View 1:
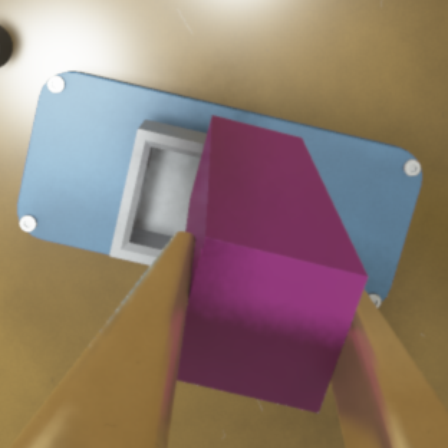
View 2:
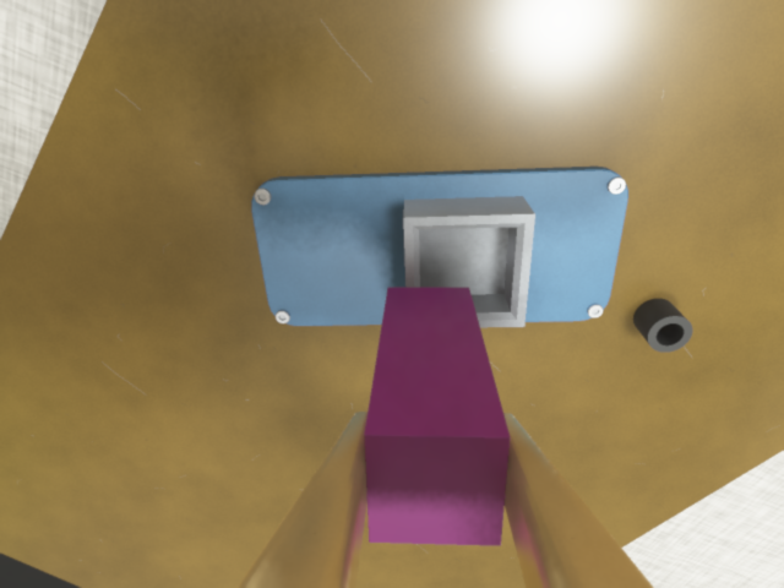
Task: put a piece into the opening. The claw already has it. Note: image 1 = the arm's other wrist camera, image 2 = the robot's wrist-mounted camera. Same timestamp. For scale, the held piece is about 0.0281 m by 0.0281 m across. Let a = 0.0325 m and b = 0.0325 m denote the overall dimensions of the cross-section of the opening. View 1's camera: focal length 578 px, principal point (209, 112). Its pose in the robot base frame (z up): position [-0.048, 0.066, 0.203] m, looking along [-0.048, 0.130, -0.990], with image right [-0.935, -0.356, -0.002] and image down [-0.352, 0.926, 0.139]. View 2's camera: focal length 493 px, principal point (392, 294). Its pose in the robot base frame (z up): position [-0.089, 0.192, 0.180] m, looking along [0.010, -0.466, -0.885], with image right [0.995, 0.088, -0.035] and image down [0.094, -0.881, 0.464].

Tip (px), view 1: (244, 168)
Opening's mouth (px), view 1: (189, 208)
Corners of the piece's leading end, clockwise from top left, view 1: (212, 114), (302, 137), (276, 220), (189, 198)
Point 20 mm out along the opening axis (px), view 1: (186, 230)
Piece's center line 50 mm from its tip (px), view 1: (254, 244)
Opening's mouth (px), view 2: (467, 275)
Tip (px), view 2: (427, 324)
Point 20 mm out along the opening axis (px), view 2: (473, 302)
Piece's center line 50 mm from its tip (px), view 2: (431, 404)
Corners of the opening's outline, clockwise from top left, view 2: (419, 231), (518, 229), (511, 315), (420, 316)
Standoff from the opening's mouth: 3.3 mm
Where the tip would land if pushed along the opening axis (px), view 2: (427, 319)
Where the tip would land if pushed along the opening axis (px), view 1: (244, 166)
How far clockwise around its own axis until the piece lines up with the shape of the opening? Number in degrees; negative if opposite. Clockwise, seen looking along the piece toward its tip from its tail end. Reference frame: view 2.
-1
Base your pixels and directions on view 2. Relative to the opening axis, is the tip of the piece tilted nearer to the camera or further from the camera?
Further
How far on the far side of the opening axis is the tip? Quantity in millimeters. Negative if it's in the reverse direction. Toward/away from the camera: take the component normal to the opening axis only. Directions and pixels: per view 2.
15.5
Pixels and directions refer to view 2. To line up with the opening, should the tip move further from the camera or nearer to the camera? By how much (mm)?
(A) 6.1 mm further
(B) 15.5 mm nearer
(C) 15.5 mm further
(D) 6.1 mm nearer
B
